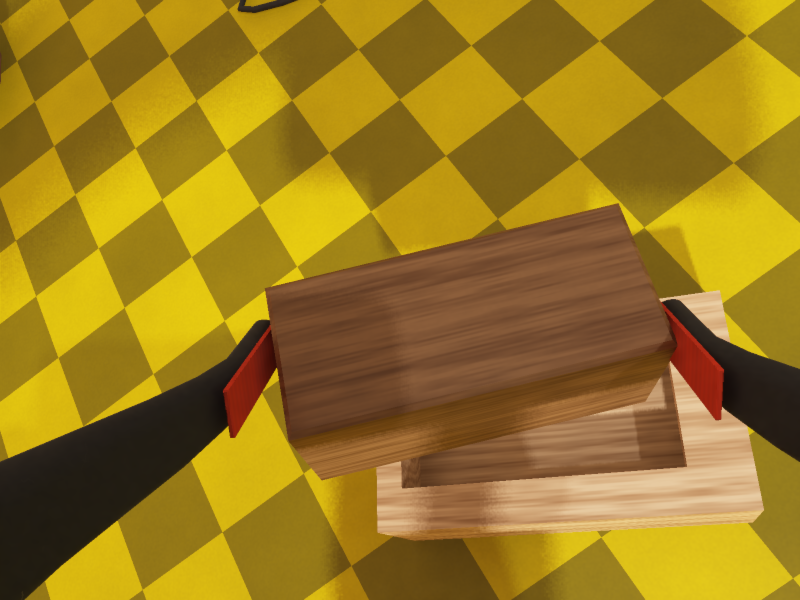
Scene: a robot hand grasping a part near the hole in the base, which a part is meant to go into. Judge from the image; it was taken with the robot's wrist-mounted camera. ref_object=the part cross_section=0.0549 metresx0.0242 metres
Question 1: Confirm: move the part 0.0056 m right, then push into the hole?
No. Swing the part's upper end 14° left and 4° down in the image, pivoting on its bottom. Twist it 12° clockwise, as seen from its upper end. Then make that move, and push it straight in.

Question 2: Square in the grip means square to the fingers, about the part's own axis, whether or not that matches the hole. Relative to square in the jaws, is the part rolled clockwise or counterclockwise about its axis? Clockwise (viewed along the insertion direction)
counterclockwise

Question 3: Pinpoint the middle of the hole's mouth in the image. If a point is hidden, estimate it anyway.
(530,413)

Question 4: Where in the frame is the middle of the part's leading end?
(465,375)

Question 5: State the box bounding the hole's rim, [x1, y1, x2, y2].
[398, 334, 687, 488]

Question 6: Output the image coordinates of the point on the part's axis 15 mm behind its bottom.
(463,342)

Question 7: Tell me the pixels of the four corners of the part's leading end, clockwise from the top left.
(305,353), (593,283), (637,399), (326,475)

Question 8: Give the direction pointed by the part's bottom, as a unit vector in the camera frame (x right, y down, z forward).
[0.10, 0.44, 0.89]

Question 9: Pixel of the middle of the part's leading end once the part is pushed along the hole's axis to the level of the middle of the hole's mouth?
(503,415)
